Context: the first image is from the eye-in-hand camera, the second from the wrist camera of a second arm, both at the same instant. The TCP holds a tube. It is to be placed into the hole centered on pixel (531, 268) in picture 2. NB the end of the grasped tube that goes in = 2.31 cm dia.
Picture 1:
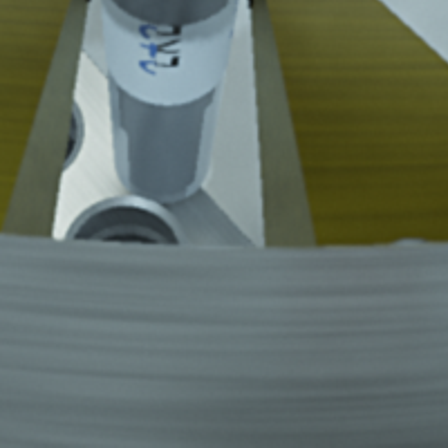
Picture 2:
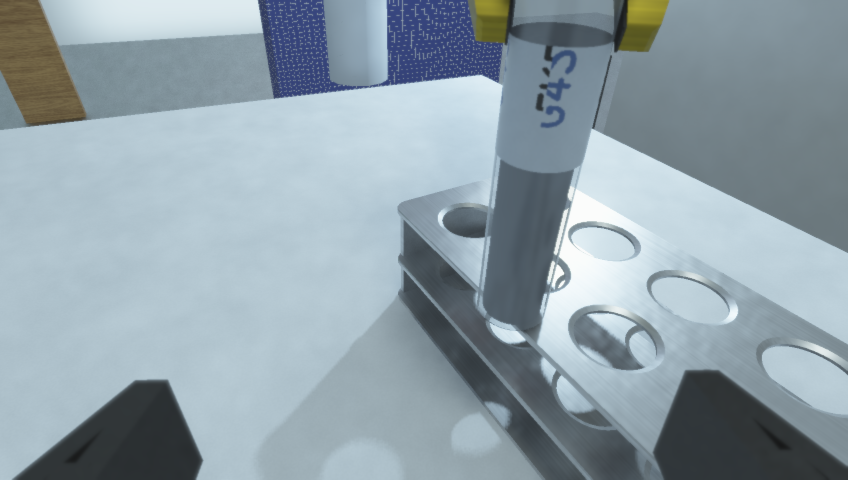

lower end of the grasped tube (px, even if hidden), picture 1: [161, 160]
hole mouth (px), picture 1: [125, 255]
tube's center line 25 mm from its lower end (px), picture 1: [163, 119]
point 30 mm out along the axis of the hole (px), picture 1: [121, 224]
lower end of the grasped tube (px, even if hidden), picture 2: [510, 307]
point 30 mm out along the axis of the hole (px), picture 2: [545, 200]
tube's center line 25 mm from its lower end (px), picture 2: [520, 250]
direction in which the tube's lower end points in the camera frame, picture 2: [-0.01, 0.79, 0.61]
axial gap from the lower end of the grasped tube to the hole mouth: 1 mm
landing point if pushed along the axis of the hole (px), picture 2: [510, 308]
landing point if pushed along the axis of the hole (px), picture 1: [161, 161]

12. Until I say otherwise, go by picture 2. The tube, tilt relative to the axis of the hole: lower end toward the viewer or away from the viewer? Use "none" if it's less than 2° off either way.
away

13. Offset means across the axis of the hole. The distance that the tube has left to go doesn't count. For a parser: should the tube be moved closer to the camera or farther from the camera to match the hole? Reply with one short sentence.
It should be moved farther from the camera.
